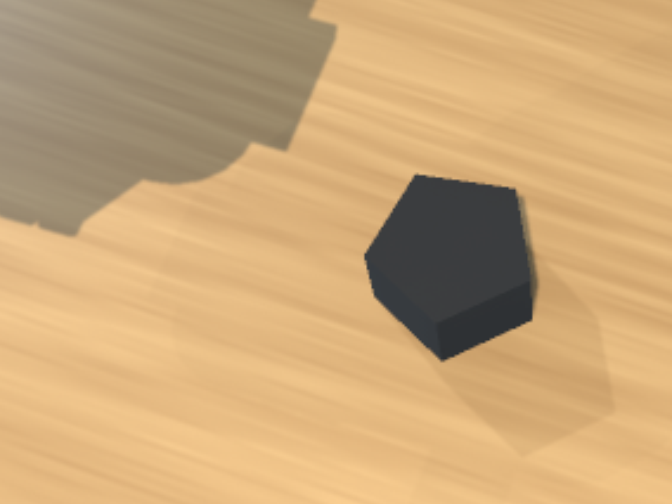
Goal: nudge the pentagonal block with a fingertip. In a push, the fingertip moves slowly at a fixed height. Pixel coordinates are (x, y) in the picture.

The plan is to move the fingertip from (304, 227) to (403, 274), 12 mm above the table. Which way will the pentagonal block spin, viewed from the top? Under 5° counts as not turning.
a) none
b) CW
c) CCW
c

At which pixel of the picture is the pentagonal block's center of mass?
(455, 265)

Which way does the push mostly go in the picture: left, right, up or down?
right
